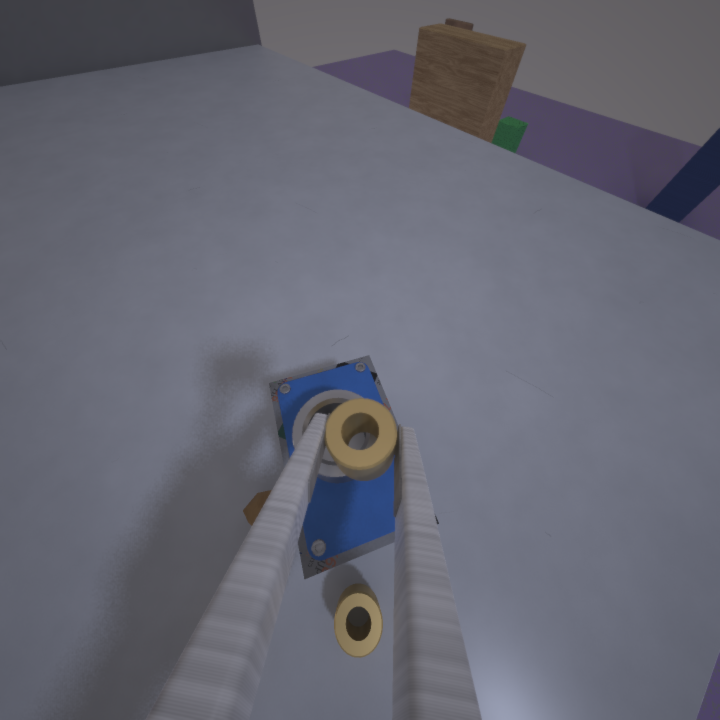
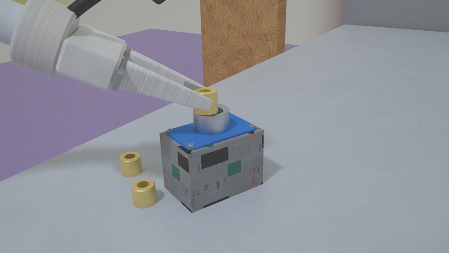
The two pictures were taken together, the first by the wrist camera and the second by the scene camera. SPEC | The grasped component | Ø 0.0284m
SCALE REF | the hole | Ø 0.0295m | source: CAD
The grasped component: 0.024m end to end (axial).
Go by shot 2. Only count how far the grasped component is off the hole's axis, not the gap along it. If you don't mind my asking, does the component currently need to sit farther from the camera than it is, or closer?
farther
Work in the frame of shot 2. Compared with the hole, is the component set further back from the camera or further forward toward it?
Further forward
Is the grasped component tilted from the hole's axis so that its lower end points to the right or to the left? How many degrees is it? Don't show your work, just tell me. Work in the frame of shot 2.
left, 1 degree
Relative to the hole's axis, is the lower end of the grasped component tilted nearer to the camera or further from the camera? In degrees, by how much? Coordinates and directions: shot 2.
nearer, 5 degrees
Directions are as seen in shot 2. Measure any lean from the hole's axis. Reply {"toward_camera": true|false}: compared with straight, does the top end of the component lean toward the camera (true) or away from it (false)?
{"toward_camera": false}
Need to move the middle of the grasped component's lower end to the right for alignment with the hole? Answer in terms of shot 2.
yes
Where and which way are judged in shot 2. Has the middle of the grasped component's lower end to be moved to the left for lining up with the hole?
no
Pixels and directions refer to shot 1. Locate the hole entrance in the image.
(336,429)
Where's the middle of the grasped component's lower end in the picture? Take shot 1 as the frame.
(363,447)
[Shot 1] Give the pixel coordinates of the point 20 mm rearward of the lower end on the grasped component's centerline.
(360,434)
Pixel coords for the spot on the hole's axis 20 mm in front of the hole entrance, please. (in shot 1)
(333,415)
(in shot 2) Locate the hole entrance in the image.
(210,109)
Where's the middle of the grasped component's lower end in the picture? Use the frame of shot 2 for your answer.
(205,111)
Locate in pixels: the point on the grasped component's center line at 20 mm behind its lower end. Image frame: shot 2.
(205,94)
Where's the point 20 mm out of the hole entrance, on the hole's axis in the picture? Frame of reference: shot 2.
(210,93)
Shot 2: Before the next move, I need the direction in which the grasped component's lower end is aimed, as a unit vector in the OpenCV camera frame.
[0.01, 0.95, 0.31]
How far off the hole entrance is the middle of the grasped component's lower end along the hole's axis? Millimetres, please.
4 mm
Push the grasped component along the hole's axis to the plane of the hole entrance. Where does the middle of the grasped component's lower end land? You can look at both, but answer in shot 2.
(205,114)
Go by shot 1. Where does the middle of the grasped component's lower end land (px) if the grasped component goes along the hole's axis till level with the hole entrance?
(363,449)
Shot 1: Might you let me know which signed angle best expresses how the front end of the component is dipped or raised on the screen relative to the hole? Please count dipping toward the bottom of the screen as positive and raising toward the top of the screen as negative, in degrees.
+2°
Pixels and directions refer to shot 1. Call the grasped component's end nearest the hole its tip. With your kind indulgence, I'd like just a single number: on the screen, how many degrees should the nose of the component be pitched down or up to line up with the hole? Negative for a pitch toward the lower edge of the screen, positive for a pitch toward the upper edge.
+2°
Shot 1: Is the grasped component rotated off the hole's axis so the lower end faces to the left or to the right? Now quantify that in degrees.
right, 5 degrees
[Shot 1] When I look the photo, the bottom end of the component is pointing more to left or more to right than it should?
right
